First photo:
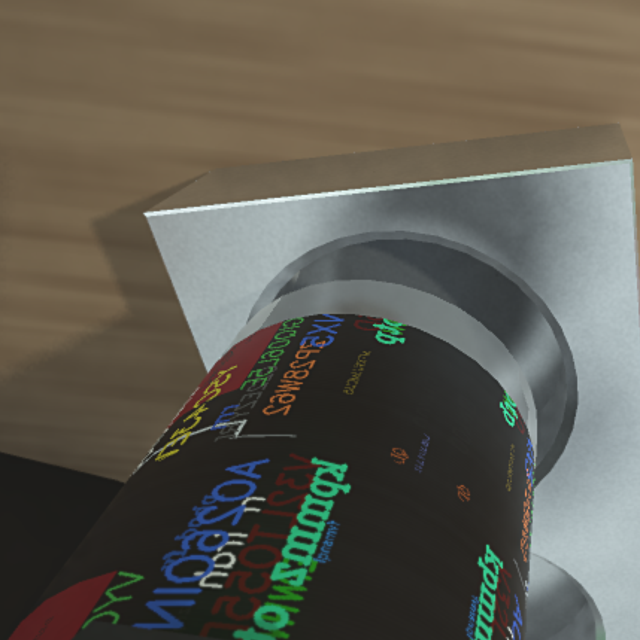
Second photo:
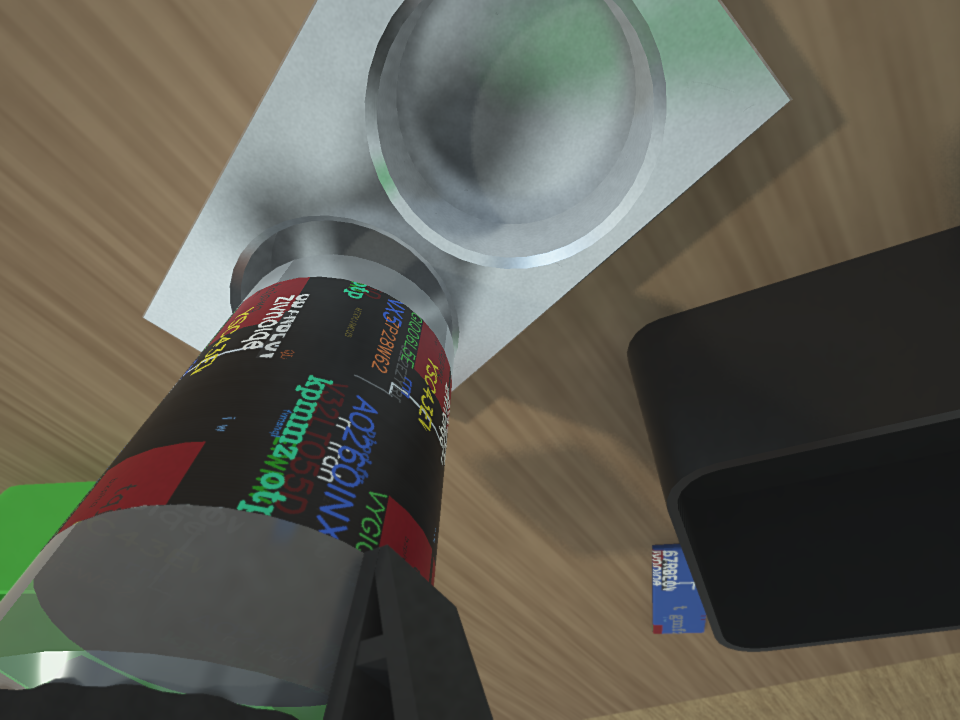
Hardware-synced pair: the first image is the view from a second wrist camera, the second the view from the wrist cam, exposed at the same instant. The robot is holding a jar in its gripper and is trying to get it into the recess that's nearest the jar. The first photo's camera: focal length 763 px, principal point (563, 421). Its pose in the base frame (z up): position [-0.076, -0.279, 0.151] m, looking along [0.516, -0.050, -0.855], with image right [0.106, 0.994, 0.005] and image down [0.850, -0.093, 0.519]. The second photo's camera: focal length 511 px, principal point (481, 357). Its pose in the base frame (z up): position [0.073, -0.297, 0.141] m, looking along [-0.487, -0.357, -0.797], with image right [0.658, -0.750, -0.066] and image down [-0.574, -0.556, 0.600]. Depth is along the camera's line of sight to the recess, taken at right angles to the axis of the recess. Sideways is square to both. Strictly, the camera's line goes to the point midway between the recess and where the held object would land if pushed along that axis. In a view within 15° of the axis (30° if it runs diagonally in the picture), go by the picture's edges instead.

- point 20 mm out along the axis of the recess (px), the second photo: (321, 372)
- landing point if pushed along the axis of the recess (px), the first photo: (391, 397)
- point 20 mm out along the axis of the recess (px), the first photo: (389, 456)
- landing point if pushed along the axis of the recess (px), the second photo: (357, 333)
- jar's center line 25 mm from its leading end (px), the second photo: (325, 413)
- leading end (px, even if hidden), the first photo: (383, 417)
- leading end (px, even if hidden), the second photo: (350, 348)
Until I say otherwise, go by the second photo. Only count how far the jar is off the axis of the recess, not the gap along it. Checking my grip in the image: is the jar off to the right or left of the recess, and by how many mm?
Right, 3.6 mm
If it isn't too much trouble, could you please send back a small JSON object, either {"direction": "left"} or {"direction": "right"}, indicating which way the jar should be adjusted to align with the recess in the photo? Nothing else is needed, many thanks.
{"direction": "left"}
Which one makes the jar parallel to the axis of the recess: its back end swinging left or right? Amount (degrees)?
1.9° left
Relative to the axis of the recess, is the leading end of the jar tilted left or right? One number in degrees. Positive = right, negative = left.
-1.9
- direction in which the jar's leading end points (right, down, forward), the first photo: [0.01, -0.57, 0.82]
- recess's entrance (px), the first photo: (410, 395)
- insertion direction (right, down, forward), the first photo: [-0.01, -0.52, 0.85]
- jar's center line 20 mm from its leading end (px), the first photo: (357, 492)
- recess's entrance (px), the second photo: (345, 325)
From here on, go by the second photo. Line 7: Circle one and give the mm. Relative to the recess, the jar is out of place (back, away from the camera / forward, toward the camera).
Back, away from the camera, 0.6 mm
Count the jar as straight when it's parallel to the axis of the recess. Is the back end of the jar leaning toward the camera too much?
Yes
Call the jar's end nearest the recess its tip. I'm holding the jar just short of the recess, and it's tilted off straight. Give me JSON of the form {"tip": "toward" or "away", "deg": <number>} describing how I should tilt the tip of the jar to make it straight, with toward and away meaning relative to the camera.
{"tip": "toward", "deg": 3.3}
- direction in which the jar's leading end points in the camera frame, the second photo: [0.01, -0.57, 0.82]
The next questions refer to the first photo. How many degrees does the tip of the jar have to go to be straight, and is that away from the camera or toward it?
3.8°, away from the camera
